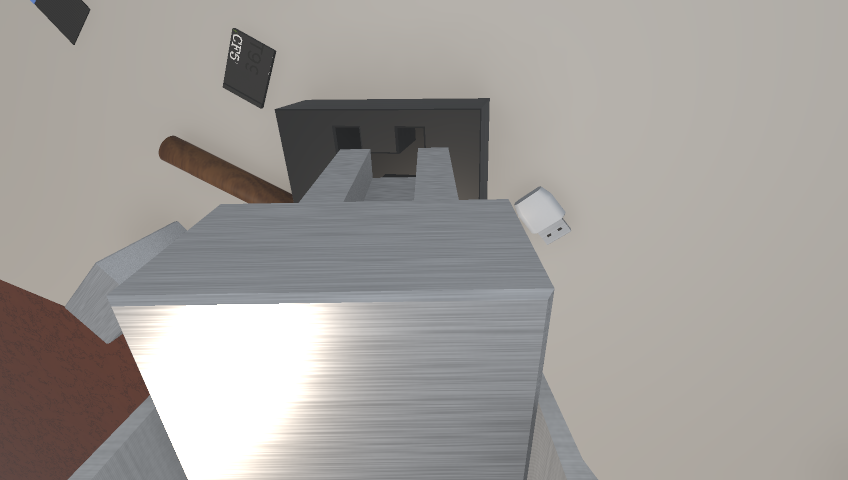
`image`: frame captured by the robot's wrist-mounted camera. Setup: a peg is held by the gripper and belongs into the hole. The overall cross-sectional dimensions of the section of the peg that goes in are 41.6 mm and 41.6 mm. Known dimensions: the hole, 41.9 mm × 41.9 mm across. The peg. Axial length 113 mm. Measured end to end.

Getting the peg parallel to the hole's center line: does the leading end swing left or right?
right

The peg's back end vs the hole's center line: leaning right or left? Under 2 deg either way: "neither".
right

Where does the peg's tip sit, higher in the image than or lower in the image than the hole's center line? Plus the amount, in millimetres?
lower, 1.7 mm

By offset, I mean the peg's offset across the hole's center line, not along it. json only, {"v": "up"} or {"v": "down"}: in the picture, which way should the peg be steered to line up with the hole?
{"v": "up"}

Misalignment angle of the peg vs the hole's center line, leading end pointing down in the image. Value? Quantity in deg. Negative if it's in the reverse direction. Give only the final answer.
1

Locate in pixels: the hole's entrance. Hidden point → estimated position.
(381, 173)

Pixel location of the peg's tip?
(397, 198)

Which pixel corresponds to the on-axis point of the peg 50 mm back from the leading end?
(386, 257)

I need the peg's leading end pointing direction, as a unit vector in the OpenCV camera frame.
[0.00, -0.44, 0.90]

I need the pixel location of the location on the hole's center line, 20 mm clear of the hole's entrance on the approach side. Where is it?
(365, 188)

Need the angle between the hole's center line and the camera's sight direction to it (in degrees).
28 deg

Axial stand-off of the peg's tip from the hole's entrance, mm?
23.6 mm

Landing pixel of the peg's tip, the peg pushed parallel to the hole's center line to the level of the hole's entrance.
(413, 180)
